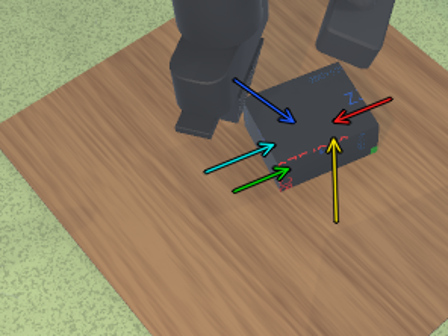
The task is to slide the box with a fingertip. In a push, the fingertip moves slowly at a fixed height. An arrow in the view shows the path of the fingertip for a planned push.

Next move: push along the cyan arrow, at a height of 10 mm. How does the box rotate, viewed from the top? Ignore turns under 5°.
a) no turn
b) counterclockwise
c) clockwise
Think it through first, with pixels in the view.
The push goes from (205, 172) to (272, 144).
In the view, it goes mostly right.
The center of mass is at (310, 125). Projected to the push's height, it's at (310, 131).
The push's line passes through the center of mass.
Pushing right, through the center of mass, slides it with almost no turn.
Answer: a
